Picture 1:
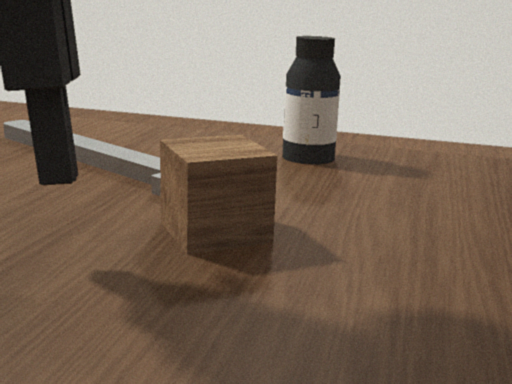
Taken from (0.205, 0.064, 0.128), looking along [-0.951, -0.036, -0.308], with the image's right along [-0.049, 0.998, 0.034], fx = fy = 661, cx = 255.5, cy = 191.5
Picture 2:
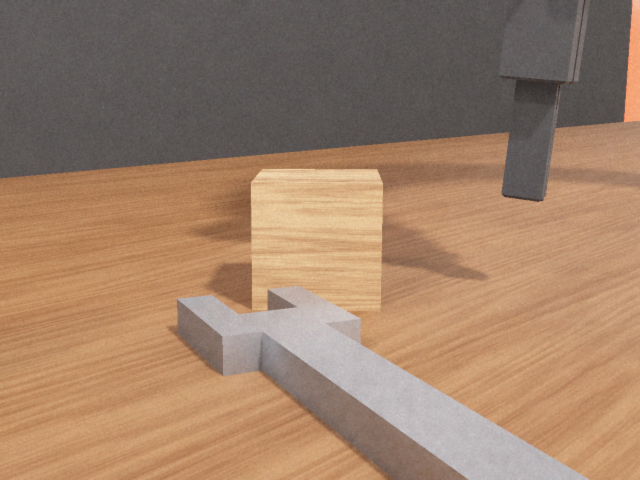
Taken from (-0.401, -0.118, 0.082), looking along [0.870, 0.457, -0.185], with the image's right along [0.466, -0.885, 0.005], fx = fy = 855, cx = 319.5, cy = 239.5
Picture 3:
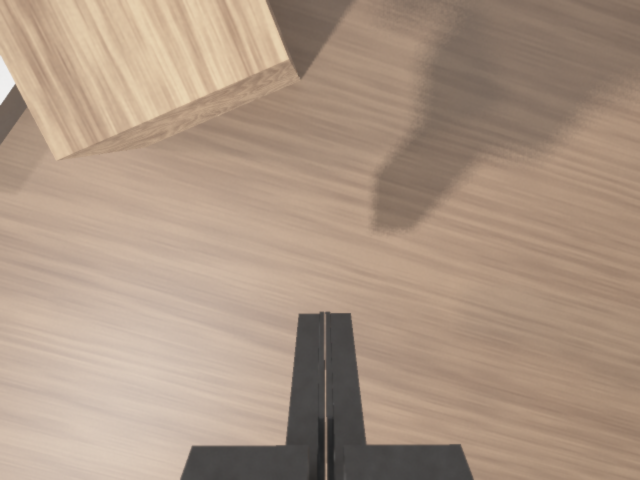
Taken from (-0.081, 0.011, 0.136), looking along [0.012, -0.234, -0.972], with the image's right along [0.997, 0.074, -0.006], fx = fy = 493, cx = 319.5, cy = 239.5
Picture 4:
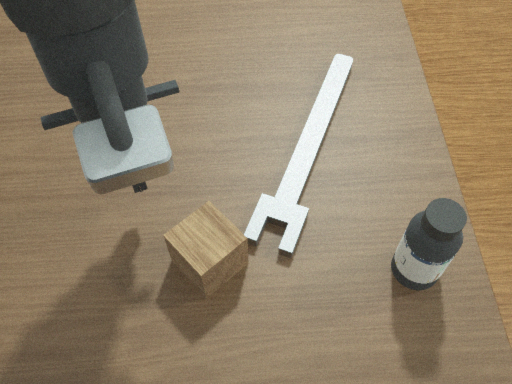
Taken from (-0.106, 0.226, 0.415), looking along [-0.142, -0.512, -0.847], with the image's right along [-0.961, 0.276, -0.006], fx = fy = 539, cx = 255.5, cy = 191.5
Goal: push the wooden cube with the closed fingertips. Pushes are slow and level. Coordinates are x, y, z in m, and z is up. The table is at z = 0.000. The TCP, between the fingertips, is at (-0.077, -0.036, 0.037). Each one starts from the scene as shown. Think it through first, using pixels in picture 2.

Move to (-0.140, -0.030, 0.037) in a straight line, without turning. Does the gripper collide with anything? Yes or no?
Path of the gripper's tip: (523, 198) to (455, 220)
Height above the table: 0.037 m to 0.037 m
Nothing is in the way.
Answer: No

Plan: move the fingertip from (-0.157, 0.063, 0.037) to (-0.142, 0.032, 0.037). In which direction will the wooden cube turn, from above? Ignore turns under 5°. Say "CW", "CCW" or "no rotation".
Center of mass: (318, 235)
Path: (186, 205) to (285, 206)
Looking along the push, its line passes 0.020 m right of the center of mass.
Pushing on the right turns it counterclockwise.
Answer: CCW

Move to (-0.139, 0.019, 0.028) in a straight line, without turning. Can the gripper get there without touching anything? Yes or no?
Path of the gripper's tip: (523, 198) to (322, 233)
Height above the table: 0.037 m to 0.028 m
After 0.052 m, a finger hits the wooden cube at (379, 215).
Answer: No
